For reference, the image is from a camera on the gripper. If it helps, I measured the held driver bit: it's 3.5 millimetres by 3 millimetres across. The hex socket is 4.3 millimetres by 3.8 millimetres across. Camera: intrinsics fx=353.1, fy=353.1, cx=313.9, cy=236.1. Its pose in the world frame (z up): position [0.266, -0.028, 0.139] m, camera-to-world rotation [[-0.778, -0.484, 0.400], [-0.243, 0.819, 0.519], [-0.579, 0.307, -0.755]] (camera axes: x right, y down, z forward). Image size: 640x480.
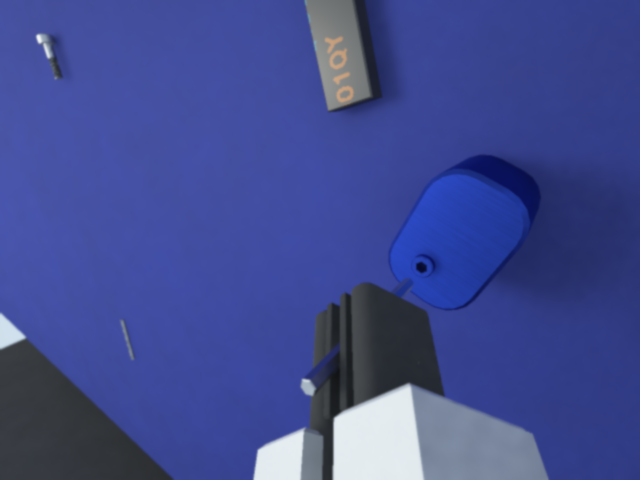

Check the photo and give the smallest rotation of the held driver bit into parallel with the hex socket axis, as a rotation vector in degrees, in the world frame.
[-3, 0, 0]
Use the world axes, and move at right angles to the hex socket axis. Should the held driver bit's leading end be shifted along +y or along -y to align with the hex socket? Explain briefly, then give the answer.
Move right ≈ -1.5 mm, along [-0.95, -0.30, 0.00]
Move toward the bottom of the picture ≈ 1.9 mm, along [-0.30, 0.95, 0.00]
y: -1.5 × -0.3 + 1.9 × 0.95 = 2.3 mm
So: +y
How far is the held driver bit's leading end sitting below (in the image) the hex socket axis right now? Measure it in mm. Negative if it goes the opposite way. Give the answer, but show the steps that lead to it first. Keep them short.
Tip at (408, 282), hex socket at (421, 267)
Gap along the axis ≈ 15.3 mm
Pushed straight in, it lands at (426, 263)
Its miss has a component of 5.3 px toward the top of the picture
Scale that way ≈ 2.8 px/mm
Offset = 5.3 / 2.8 = 1.9 mm
So: -1.9
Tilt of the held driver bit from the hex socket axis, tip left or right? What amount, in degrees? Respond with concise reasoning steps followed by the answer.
Tip at (408, 282)
50 mm back along its center line: (308, 386)
If it were straight, that would be at (304, 395)
The difference has a component of 5.5 px right
At about 5.17 px/mm, that's 5.5 / 5.17 = 1.1 mm
Its tail end leans asin(1.1 / 50) = 1° that way, so its tip points left
So: left, 1°
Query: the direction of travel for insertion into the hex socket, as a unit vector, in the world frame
[0.00, 0.00, -1.00]
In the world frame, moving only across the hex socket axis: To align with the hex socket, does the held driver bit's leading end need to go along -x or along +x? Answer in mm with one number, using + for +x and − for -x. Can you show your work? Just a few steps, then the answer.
Move right ≈ -1.5 mm, along [-0.95, -0.30, 0.00]
Move toward the bottom of the picture ≈ 1.9 mm, along [-0.30, 0.95, 0.00]
x: -1.5 × -0.95 + 1.9 × -0.3 = 0.9 mm
So: 0.9
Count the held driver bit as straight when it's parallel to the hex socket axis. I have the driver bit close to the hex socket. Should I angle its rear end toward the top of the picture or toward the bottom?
Bottom
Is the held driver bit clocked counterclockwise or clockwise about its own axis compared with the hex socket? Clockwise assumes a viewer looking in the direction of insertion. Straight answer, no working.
clockwise
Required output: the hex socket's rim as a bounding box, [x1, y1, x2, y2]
[415, 261, 427, 273]
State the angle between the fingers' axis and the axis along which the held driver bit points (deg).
40°
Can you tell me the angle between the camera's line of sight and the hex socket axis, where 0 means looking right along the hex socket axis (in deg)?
30°
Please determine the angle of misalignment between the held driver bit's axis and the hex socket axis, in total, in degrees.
3°
